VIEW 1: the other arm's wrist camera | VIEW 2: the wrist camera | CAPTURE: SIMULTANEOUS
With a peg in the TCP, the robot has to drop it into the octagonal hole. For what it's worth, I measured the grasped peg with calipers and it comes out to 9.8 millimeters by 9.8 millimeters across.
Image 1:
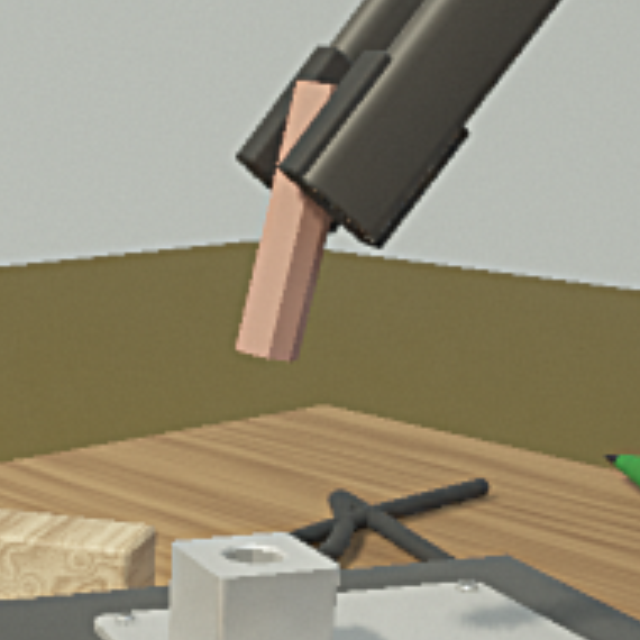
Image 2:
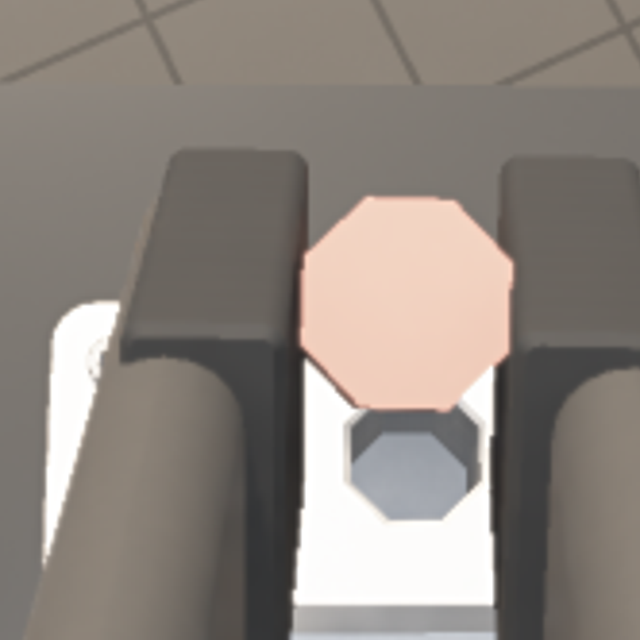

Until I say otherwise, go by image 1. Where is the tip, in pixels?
(266, 354)
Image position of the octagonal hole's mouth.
(253, 554)
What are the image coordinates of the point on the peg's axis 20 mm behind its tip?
(294, 235)
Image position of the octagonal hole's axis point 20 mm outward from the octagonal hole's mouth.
(260, 444)
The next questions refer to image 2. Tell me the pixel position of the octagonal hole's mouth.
(415, 452)
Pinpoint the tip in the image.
(385, 333)
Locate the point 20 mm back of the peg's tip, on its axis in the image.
(393, 321)
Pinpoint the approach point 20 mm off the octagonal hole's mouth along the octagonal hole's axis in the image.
(426, 404)
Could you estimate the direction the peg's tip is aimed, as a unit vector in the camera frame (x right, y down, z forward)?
[-0.02, 0.15, 0.99]
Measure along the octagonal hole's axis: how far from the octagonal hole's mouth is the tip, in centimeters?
3.65 cm
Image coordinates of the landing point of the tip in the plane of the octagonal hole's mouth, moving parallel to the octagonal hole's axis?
(373, 434)
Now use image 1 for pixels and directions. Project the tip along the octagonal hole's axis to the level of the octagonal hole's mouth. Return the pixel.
(254, 560)
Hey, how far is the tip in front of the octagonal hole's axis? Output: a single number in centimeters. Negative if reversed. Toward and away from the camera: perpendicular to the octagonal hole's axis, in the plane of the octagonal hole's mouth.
0.36
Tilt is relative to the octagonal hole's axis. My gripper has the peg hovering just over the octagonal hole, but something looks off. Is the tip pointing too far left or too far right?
Too far left.
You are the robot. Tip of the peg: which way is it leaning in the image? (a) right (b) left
b
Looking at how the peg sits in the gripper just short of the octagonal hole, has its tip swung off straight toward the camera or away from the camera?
Its tip has swung 4° toward the camera.
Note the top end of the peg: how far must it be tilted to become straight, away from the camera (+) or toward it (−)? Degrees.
-4°
